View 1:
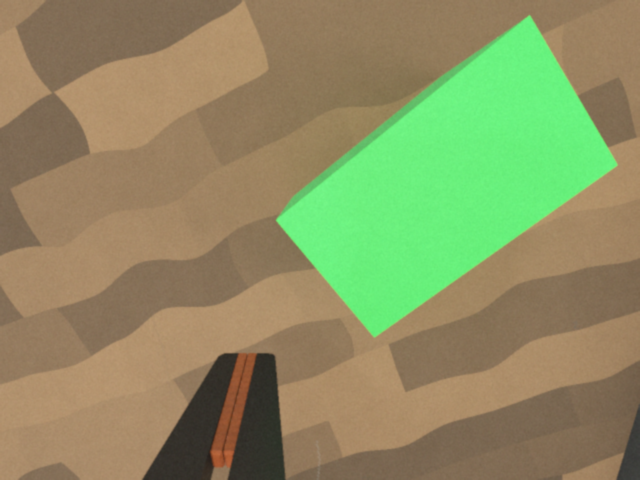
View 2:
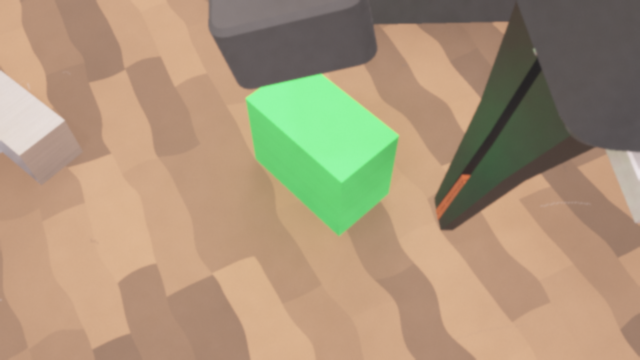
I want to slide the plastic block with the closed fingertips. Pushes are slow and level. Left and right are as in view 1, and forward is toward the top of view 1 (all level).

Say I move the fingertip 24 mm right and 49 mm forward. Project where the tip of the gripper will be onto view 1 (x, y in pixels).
(345, 161)

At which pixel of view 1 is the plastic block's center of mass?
(413, 184)

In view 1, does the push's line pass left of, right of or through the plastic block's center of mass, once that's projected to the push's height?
Left of it

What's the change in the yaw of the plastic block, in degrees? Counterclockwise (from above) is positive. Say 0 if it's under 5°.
-21
